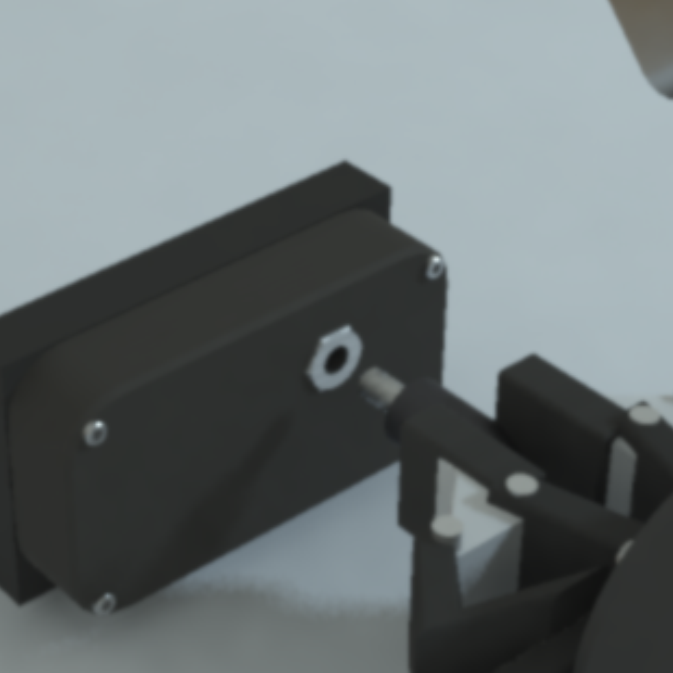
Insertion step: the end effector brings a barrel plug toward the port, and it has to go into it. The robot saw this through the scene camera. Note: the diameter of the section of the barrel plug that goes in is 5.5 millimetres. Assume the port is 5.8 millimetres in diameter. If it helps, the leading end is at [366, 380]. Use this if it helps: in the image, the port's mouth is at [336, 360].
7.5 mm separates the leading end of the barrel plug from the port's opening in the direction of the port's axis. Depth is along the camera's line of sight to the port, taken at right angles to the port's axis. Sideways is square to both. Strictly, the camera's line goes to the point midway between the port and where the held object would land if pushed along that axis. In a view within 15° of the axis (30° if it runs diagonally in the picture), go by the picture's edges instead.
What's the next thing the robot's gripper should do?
It's lined up and straight, so push it straight in.
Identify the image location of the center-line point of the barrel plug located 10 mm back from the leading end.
[407, 407]
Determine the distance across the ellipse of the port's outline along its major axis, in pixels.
33
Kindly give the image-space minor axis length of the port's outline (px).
20
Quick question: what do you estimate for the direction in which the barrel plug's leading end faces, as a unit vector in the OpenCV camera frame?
[-0.57, -0.41, 0.72]
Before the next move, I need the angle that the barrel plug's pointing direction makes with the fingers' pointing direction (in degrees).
0
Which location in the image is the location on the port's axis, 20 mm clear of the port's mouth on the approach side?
[418, 415]
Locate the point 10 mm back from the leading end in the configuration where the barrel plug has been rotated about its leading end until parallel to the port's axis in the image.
[407, 407]
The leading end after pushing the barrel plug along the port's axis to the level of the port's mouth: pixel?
[336, 359]
